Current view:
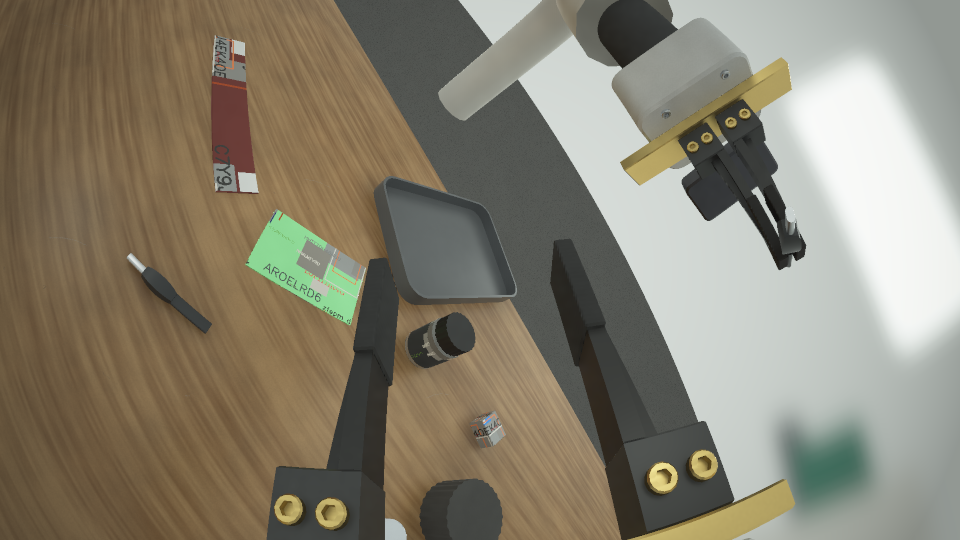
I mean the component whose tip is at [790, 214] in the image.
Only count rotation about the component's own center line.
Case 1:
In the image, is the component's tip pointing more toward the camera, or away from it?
Toward
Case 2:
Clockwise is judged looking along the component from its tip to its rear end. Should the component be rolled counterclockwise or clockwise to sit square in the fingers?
Counterclockwise
